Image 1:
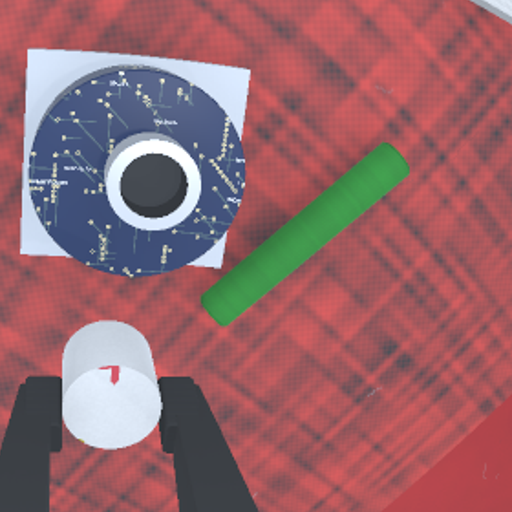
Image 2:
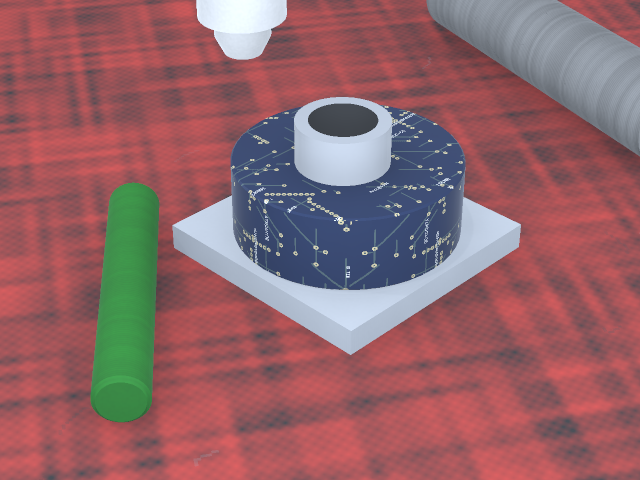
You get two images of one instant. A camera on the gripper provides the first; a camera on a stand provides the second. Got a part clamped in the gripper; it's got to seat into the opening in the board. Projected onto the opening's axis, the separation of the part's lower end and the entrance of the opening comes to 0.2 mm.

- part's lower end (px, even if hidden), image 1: (105, 341)
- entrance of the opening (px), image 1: (154, 186)
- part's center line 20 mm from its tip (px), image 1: (109, 382)
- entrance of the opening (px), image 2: (343, 119)
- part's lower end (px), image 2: (243, 51)
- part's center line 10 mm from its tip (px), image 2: (242, 13)
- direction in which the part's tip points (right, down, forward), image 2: [0.00, 0.83, 0.55]
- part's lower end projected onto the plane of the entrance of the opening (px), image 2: (243, 51)
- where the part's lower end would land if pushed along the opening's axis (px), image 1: (105, 341)
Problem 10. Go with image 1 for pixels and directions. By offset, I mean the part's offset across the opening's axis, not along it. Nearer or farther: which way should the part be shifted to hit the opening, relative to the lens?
Nearer
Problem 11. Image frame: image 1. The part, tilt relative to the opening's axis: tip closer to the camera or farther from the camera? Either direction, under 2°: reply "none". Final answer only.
none
